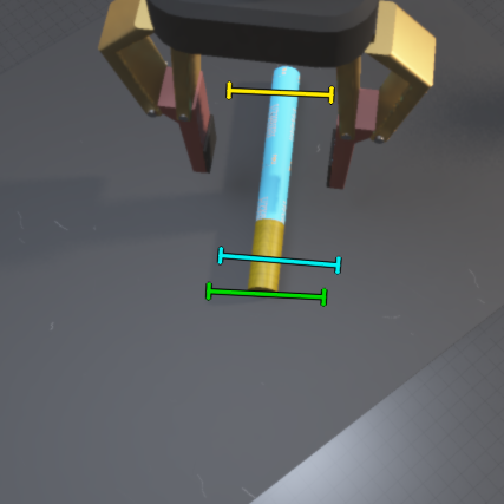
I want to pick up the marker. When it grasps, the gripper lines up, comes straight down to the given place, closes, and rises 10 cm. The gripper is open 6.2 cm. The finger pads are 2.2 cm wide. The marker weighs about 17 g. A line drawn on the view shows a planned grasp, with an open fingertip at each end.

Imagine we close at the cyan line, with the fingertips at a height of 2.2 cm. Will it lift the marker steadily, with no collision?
No.
